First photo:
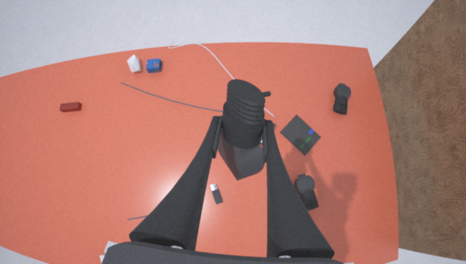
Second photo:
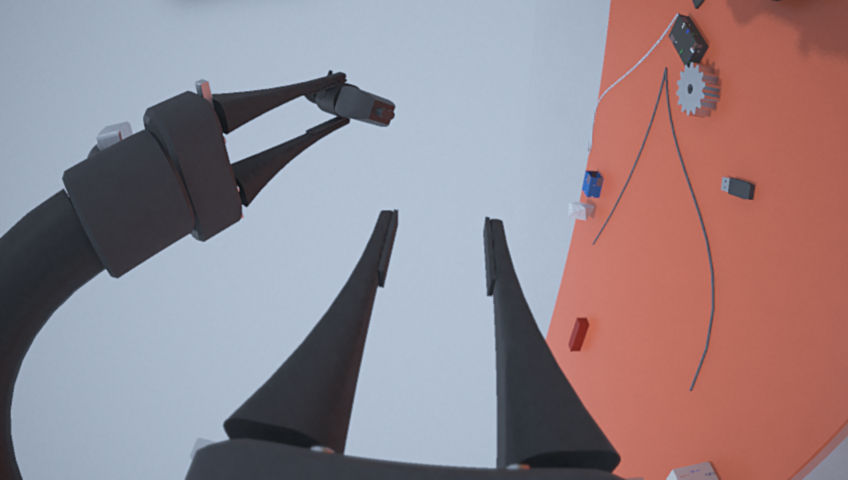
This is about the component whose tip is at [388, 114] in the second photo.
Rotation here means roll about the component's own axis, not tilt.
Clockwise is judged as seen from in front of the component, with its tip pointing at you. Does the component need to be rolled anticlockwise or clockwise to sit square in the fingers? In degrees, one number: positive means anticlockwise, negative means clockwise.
31

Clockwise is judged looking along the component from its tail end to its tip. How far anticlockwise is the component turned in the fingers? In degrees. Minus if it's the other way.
31

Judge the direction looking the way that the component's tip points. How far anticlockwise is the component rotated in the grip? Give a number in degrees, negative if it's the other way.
31

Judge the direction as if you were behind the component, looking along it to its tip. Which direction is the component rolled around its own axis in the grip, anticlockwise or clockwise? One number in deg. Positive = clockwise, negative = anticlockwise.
-31
